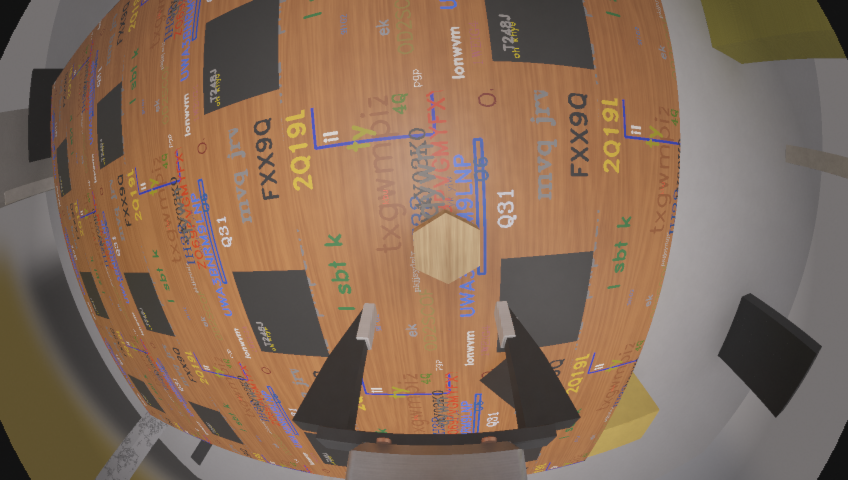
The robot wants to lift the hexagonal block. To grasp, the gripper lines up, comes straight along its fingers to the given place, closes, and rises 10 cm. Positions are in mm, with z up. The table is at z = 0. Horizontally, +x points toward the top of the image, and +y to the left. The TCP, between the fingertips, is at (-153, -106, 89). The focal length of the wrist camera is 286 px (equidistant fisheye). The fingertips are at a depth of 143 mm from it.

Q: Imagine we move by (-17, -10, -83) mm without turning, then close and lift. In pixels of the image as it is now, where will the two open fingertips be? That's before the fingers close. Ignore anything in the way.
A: (409, 272) and (485, 270)

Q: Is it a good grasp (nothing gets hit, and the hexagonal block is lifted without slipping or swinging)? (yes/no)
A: no

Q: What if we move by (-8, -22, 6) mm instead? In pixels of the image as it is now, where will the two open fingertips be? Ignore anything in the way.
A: (419, 330) and (535, 325)

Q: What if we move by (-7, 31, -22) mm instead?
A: (333, 298) and (433, 299)

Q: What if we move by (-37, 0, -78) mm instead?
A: (396, 297) and (471, 295)

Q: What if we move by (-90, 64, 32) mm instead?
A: (289, 437) and (378, 451)
